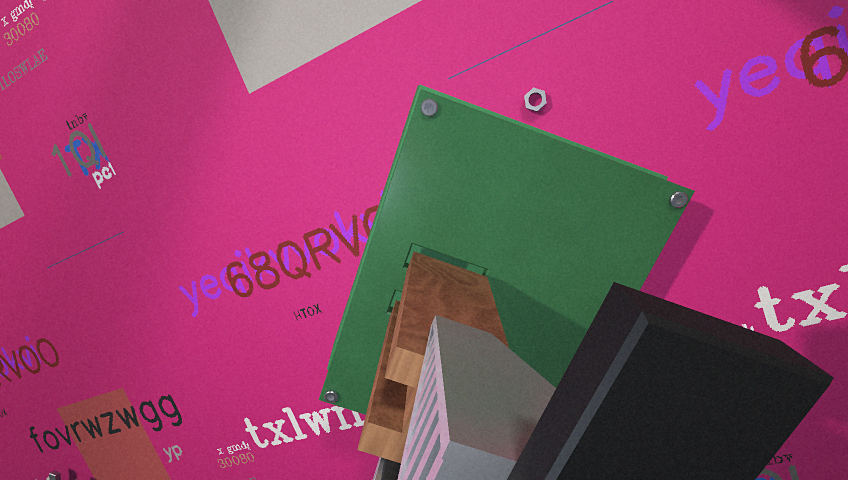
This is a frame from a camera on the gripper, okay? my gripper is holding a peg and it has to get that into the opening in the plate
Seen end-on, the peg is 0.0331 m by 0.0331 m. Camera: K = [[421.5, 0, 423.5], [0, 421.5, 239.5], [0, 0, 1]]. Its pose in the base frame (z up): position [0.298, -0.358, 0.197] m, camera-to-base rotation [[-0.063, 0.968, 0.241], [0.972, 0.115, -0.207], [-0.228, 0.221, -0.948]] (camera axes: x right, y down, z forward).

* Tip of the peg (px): [437, 297]
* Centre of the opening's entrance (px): [436, 291]
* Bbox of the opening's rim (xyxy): [390, 245, 484, 335]
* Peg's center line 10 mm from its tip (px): [437, 307]
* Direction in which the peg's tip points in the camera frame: [0.03, -0.28, 0.96]
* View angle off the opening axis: 24 degrees
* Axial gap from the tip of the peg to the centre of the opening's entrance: 8.0 mm
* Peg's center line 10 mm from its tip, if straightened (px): [437, 308]
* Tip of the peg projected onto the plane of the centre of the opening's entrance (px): [437, 290]
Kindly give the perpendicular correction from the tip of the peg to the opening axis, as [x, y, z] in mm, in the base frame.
[0.8, -0.2, 0.0]
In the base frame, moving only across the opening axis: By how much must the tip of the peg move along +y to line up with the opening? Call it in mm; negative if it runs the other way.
-0.2
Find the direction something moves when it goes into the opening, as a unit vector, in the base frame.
[-0.06, -0.20, -0.98]
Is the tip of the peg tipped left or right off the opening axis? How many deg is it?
0 degrees
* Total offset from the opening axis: 0.8 mm
